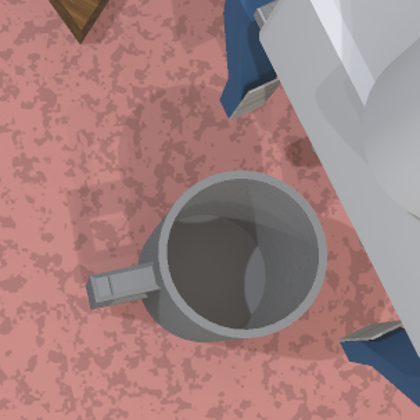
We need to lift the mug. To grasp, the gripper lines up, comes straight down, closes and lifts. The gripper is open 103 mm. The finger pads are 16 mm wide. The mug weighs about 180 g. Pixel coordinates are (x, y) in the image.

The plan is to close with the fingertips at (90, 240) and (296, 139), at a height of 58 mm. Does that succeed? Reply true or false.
false
